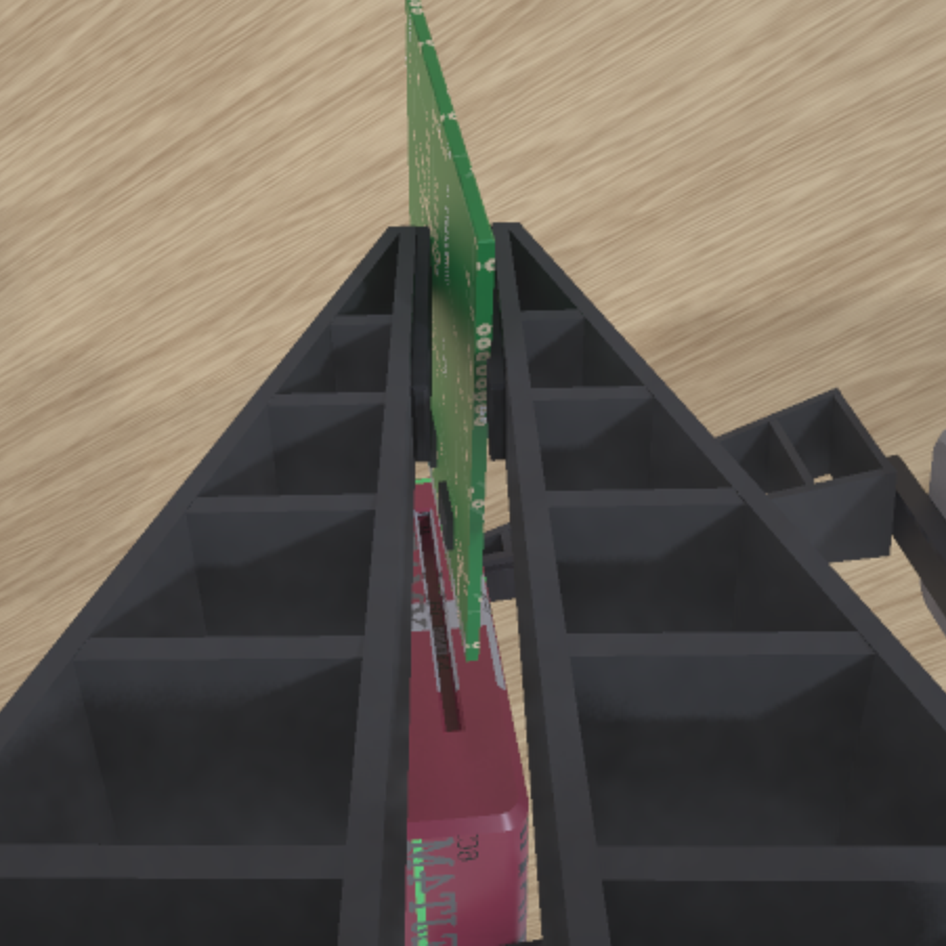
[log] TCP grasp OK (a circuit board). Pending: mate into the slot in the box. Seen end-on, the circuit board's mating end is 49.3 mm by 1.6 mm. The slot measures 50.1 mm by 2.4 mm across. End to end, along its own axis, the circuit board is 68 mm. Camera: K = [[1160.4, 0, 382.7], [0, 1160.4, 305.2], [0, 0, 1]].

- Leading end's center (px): [442, 510]
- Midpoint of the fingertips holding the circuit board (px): [454, 256]
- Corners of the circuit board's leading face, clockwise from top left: [413, 391], [423, 390], [477, 657], [465, 658]
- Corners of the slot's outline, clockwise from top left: [416, 510], [429, 509], [461, 728], [446, 729]
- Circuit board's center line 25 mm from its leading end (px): [442, 387]
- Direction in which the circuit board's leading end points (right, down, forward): [0.03, 0.75, 0.66]
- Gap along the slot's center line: 33.8 mm
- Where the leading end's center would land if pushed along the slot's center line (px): [447, 674]
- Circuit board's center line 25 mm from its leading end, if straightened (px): [437, 365]
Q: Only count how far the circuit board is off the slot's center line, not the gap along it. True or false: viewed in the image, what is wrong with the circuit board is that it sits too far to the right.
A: True
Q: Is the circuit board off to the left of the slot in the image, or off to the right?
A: It's off to the right.
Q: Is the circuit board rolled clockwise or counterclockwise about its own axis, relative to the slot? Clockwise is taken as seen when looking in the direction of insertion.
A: Counterclockwise
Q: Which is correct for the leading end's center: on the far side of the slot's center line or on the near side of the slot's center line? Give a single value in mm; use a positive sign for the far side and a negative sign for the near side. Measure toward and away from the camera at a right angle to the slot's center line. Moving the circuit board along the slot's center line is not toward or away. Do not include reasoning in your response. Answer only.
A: -14.5
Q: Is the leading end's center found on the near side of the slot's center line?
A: Yes
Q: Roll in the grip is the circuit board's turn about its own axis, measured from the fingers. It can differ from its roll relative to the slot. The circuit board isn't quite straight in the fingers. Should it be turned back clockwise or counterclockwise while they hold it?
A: It should be turned back clockwise, 8 degrees.
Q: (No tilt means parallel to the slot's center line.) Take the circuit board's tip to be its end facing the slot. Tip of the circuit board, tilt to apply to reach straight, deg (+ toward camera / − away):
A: 10°
